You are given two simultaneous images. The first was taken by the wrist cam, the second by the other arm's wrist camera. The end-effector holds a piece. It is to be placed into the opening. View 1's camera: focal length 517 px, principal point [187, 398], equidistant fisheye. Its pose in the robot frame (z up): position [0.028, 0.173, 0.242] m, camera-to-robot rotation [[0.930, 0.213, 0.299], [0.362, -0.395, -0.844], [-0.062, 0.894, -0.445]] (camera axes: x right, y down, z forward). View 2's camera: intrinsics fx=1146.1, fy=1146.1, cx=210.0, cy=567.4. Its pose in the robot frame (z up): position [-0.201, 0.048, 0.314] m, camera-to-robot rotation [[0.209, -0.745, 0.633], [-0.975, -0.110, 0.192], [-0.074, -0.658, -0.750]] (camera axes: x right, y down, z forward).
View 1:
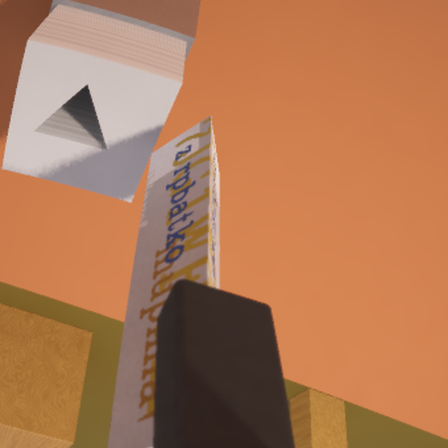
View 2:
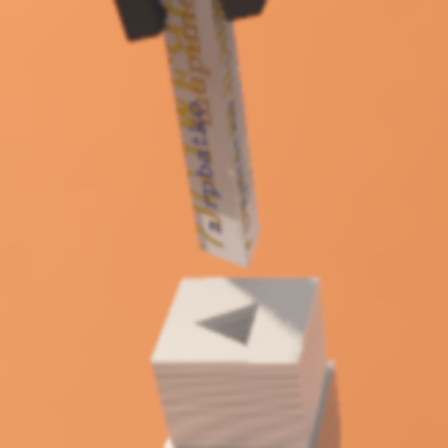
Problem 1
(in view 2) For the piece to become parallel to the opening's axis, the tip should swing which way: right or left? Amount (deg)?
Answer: right, 1 deg
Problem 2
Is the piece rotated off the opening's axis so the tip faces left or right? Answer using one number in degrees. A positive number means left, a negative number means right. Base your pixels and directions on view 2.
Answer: 1
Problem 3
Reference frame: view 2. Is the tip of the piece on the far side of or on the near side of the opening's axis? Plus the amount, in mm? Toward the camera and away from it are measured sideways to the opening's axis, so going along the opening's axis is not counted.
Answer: far side, 26.9 mm
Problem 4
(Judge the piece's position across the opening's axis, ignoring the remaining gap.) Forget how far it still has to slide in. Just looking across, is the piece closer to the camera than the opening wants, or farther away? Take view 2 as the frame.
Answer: farther away
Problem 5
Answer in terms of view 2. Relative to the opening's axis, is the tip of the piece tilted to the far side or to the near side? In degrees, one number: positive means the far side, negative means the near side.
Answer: 1
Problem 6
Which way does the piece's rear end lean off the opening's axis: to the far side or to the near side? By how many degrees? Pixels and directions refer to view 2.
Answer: near side, 1 deg
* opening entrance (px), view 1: [75, 122]
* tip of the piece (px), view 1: [194, 148]
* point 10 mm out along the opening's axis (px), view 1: [66, 144]
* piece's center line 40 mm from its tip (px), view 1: [186, 273]
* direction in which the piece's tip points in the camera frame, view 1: [0.04, -0.86, 0.50]
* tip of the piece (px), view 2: [236, 250]
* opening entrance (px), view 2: [233, 323]
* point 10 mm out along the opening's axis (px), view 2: [227, 288]
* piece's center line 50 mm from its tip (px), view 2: [208, 59]
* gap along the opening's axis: 2.8 mm
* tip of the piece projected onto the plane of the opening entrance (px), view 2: [237, 260]
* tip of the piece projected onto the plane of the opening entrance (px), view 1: [194, 141]
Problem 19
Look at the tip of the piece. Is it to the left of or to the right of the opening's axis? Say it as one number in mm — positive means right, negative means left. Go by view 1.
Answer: 27.1
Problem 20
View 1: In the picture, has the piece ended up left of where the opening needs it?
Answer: No
